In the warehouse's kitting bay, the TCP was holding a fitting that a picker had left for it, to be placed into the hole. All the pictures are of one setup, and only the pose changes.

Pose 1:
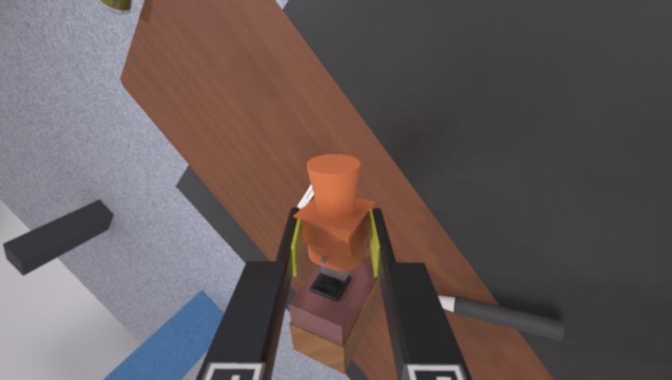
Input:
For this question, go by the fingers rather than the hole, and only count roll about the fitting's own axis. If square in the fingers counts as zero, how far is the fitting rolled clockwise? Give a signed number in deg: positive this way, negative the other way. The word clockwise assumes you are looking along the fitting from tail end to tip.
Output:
27
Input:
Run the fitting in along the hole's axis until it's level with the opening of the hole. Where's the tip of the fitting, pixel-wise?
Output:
x=339, y=288

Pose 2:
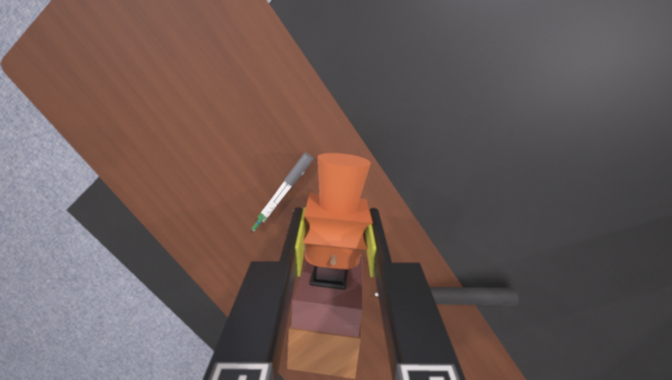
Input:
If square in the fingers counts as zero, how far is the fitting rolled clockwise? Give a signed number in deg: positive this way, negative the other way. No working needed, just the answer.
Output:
0
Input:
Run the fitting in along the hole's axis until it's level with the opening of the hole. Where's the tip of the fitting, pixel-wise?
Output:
x=329, y=274

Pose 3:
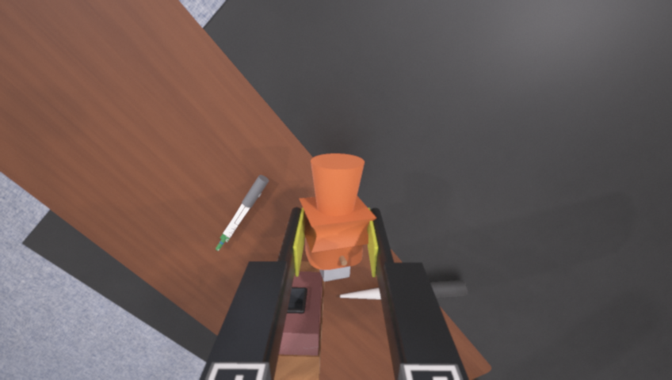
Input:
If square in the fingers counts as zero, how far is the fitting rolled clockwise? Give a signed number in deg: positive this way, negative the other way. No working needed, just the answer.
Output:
-18
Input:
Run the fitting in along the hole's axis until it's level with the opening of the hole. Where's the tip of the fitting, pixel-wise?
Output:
x=331, y=301
